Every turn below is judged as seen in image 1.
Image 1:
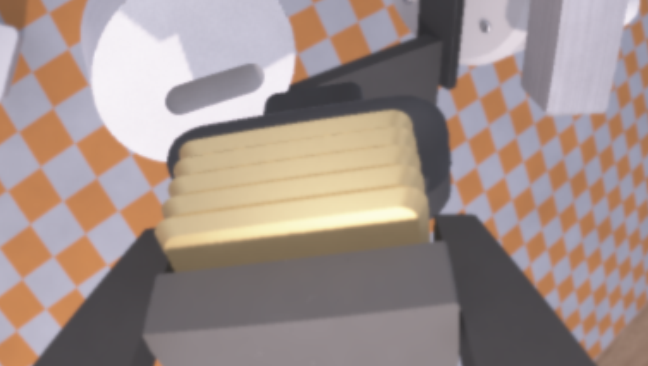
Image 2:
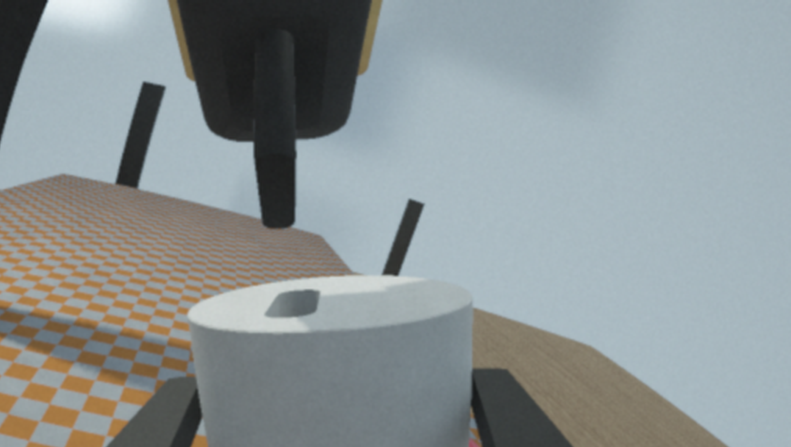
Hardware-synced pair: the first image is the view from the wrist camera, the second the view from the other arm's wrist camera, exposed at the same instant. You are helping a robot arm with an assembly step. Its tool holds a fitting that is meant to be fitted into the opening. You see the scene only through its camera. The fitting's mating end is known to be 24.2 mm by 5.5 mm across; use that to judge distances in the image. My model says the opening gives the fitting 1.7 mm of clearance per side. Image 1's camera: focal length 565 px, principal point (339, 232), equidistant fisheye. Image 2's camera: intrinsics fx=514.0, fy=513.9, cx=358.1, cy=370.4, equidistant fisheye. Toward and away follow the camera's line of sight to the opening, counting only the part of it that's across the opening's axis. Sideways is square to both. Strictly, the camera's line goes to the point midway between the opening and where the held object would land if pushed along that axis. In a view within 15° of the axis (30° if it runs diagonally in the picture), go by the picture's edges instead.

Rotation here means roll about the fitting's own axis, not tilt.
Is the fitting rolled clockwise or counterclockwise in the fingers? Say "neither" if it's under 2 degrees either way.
counterclockwise
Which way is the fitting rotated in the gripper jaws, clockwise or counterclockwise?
counterclockwise
